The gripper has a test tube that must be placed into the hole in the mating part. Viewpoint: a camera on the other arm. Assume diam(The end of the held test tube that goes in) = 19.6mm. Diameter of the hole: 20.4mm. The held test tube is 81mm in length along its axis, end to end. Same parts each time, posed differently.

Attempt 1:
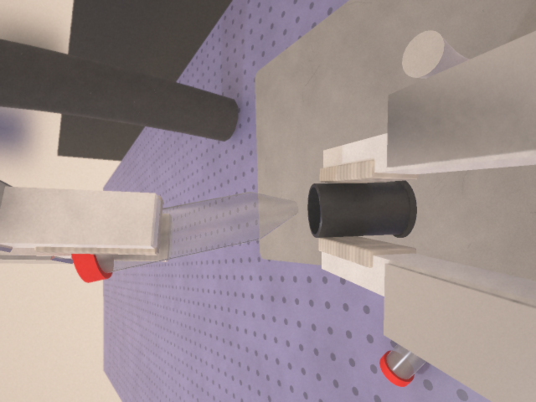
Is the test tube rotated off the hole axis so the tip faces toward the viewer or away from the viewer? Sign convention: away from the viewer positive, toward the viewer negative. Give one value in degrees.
+4
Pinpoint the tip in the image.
[296, 207]
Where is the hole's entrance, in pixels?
[313, 210]
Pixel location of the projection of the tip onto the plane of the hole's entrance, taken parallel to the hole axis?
[317, 206]

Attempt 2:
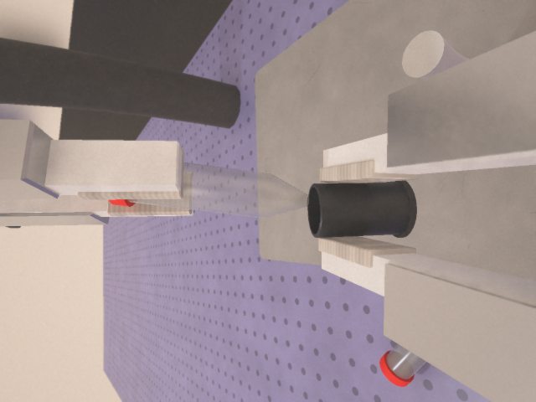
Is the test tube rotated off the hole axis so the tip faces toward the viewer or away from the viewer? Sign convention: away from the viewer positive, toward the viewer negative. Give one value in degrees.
-3
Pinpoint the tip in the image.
[307, 200]
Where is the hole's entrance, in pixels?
[313, 210]
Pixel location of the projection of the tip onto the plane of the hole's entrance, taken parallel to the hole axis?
[312, 200]

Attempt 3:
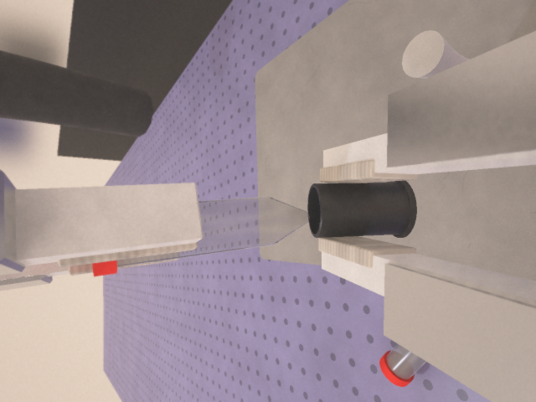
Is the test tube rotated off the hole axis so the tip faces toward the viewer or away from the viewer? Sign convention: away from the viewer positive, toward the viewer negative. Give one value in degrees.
+21
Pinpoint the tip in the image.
[306, 217]
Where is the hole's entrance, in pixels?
[313, 210]
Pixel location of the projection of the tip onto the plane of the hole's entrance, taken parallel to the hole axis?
[314, 216]

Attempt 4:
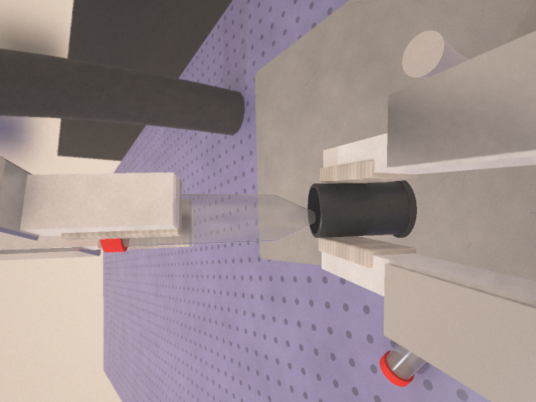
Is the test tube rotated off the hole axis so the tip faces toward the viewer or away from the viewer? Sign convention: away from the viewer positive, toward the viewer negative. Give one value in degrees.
+8
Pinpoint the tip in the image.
[313, 217]
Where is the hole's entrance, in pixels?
[313, 210]
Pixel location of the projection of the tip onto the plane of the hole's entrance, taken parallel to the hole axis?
[314, 217]
